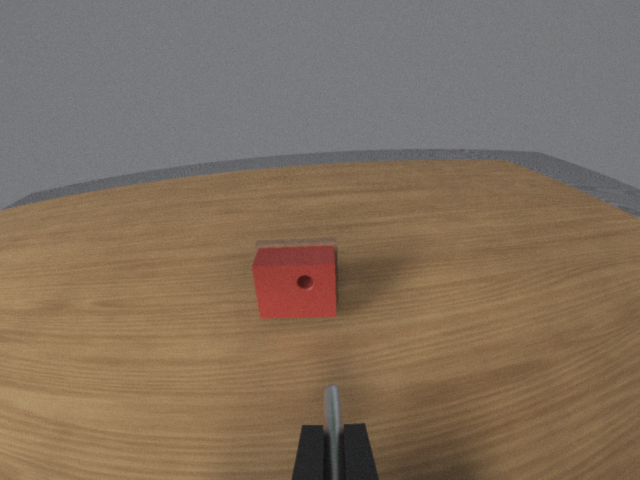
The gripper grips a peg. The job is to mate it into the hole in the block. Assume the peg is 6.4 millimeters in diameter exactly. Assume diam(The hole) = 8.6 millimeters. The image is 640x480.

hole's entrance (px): [305, 282]
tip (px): [332, 386]
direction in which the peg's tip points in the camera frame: [0.01, -0.41, 0.91]
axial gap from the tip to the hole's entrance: 73 mm
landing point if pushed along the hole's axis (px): [329, 283]
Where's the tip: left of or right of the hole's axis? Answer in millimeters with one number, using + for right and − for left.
13
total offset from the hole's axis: 13 mm
